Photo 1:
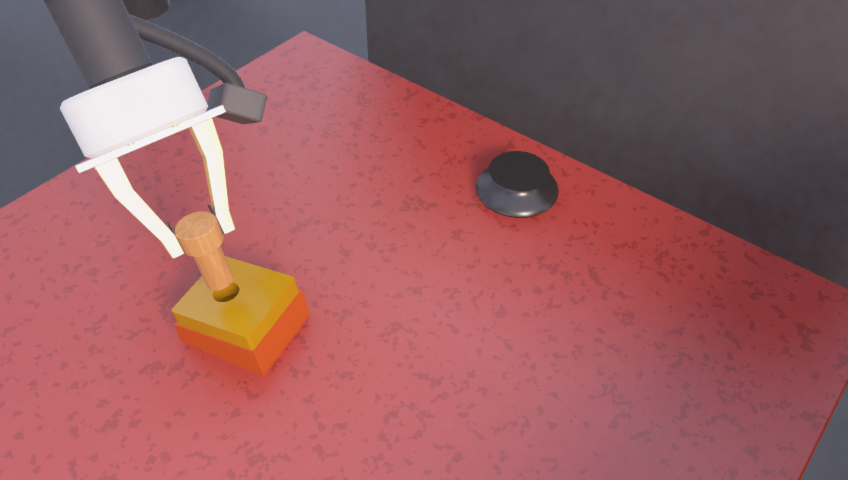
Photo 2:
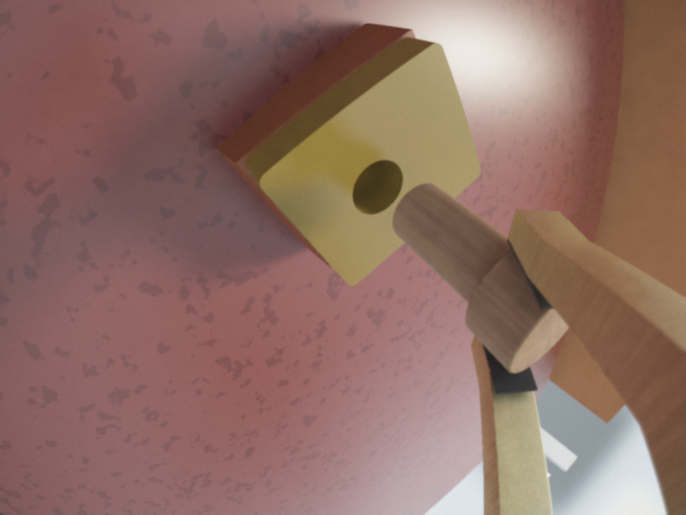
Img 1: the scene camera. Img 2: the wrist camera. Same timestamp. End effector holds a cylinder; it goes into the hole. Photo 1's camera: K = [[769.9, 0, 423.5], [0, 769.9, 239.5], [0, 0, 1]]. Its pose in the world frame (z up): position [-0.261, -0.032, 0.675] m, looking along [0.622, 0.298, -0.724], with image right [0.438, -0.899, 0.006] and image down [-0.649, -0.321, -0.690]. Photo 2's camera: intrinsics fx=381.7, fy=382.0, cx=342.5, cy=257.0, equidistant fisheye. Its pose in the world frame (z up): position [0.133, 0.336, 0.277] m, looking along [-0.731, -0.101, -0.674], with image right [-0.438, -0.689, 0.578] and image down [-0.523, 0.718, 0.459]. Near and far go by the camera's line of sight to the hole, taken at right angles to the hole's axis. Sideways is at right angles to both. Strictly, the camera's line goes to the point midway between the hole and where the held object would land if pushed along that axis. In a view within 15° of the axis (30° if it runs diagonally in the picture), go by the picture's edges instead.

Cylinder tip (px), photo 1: (219, 280)
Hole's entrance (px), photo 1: (226, 292)
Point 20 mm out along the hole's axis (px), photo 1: (219, 275)
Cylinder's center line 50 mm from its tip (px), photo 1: (200, 235)
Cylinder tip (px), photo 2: (418, 212)
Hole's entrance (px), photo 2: (378, 187)
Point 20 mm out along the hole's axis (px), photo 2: (411, 213)
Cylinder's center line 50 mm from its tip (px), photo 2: (525, 303)
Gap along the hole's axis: 18.8 mm
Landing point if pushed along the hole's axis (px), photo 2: (388, 188)
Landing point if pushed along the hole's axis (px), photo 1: (226, 296)

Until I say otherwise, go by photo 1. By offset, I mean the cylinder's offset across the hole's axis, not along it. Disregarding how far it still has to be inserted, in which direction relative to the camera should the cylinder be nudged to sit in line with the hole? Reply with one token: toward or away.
away

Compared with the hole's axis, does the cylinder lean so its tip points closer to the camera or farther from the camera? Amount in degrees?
Closer, 1°

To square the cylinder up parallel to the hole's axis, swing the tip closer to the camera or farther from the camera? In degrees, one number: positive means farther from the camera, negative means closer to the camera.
1
